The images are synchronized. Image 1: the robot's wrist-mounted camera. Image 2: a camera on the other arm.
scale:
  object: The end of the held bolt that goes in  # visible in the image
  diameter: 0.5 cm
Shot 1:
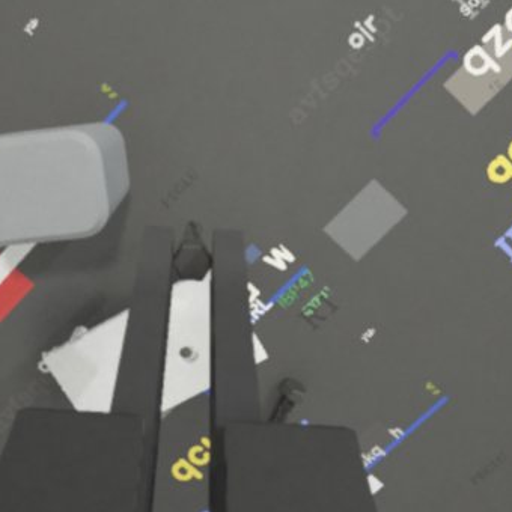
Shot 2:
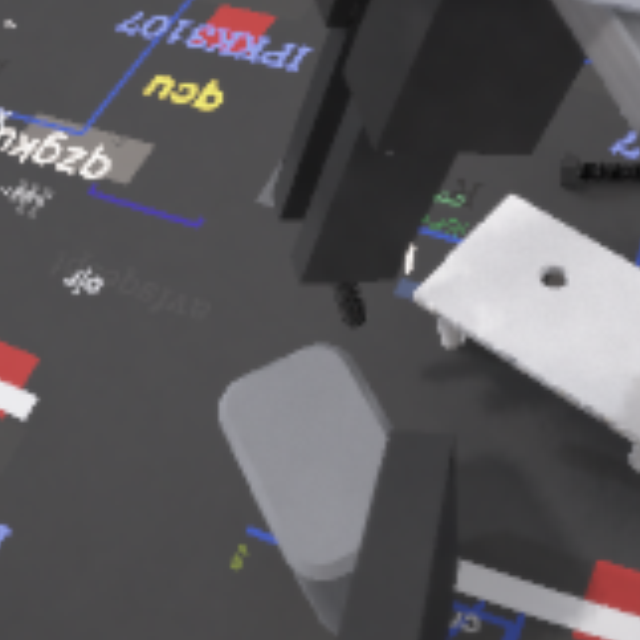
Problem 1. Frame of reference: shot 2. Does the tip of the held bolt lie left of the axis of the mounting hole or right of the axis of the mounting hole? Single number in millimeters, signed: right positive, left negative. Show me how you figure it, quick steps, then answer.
Tip at (355, 317), mounting hole at (554, 276)
Gap along the axis ≈ 7.2 mm
Pushed straight in, it lands at (359, 337)
Its miss has a component of 198.6 px left
Scale that way ≈ 4.82 px/mm
Offset = 198.6 / 4.82 = 41.2 mm
Final answer: -41.2
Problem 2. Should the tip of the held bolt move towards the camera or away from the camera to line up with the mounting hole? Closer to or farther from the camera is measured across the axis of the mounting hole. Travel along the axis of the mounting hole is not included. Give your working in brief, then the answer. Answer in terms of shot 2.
Shot 2: tip at (355, 317), mounting hole at (554, 276)
Shot 1: tip at (193, 228), mounting hole at (187, 355)
Let g be the gap along the axis, d the offset away from shot 2's camera, and s the offset to the right in shot 2
s ≈ -41.2 mm
In shot 2 it looks -11.7 mm out along the axis: 0.58 g + 0.8 d + 0.14 s = -11.7
In shot 1 it looks 1.3 mm across the axis (right is positive): 0.95 d - 0.32 s = 1.3
Solving: g = 7.0 mm, d = -12.5 mm
Final answer: Away
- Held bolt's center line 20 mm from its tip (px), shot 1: (193, 248)
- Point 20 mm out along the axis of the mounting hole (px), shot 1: (187, 397)
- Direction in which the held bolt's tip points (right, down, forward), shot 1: [0.03, -0.09, 1.00]
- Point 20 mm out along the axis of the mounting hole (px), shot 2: (559, 217)
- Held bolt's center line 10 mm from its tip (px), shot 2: (346, 290)
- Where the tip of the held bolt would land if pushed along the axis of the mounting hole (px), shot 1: (193, 222)
